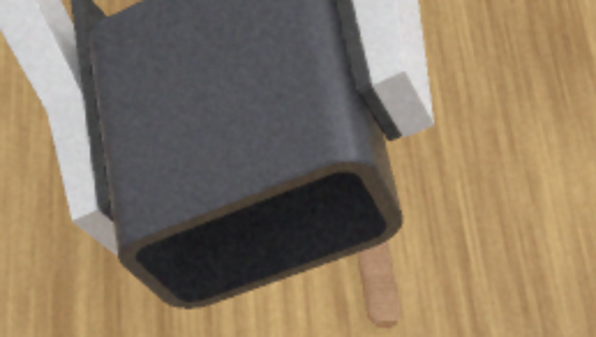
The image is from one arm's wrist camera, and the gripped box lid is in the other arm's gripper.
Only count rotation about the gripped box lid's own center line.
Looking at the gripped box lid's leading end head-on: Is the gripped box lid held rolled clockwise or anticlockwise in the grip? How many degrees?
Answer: 3 degrees clockwise
